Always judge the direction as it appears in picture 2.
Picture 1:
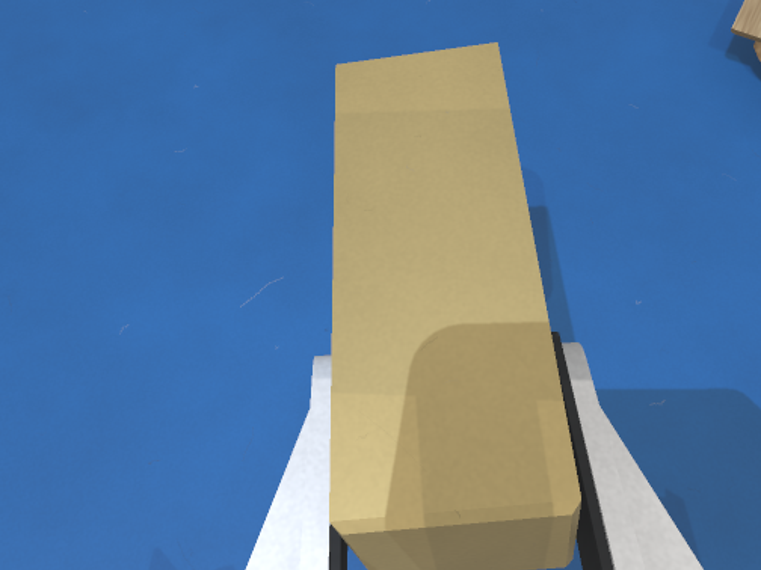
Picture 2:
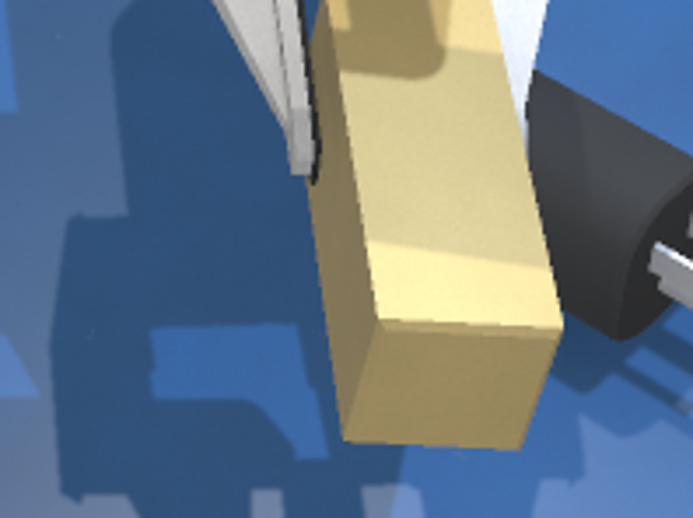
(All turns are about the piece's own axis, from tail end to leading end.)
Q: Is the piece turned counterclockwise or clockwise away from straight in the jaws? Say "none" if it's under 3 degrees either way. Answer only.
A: clockwise
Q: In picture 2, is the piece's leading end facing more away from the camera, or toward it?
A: toward
